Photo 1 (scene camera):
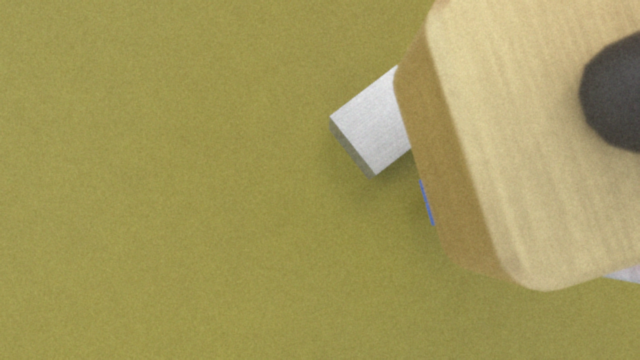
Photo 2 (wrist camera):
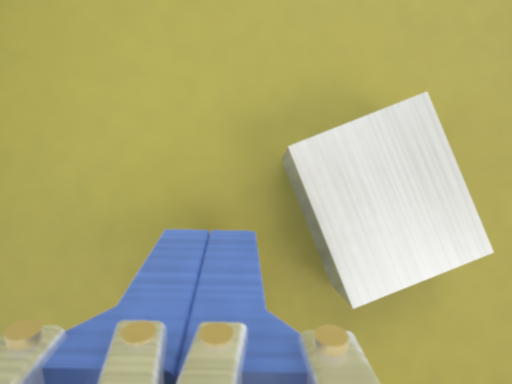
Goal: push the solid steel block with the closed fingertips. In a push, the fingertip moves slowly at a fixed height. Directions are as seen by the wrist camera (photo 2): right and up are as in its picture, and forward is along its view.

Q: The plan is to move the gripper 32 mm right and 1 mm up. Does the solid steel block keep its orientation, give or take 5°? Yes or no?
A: No
